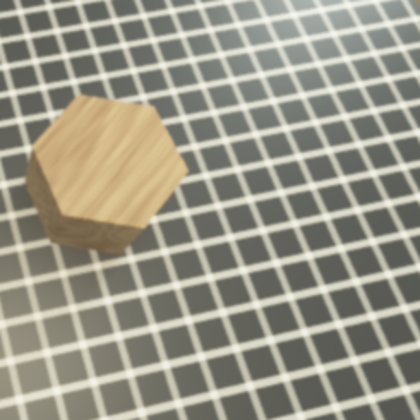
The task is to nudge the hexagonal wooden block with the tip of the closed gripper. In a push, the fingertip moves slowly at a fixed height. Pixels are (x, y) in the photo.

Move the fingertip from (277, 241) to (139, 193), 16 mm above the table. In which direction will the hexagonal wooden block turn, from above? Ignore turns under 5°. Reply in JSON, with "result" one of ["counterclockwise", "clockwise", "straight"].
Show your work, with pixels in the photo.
In the photo, it goes mostly left.
The center of mass is at (100, 177).
The push's line passes through the center of mass.
Pushing left, through the center of mass, slides it with almost no turn.
Answer: {"result": "straight"}
